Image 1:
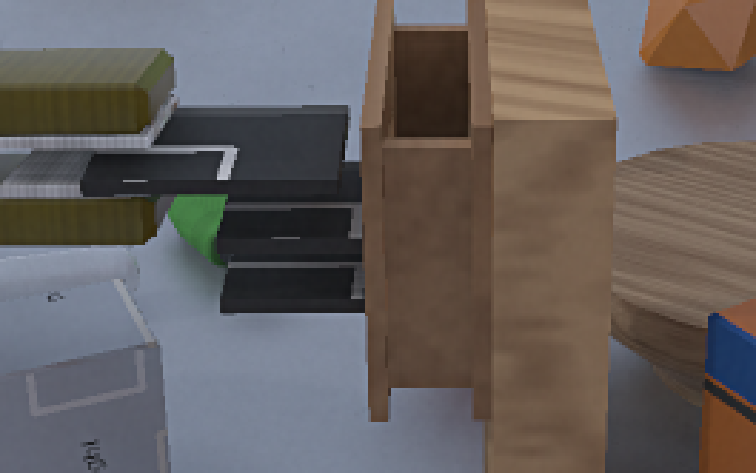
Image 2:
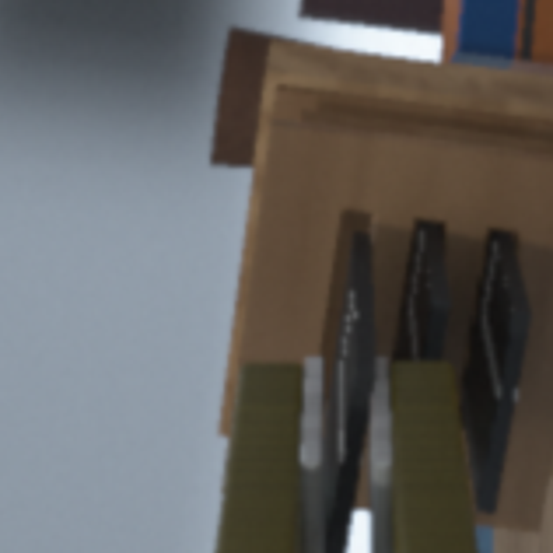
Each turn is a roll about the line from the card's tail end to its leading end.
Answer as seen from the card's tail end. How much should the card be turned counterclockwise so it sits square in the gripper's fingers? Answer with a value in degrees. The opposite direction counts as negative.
8

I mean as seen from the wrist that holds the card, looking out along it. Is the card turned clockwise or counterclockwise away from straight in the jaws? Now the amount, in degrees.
Clockwise, 8 deg

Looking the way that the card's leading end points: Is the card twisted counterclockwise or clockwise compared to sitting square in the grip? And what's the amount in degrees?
Clockwise, 8 deg

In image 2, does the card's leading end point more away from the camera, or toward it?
Away
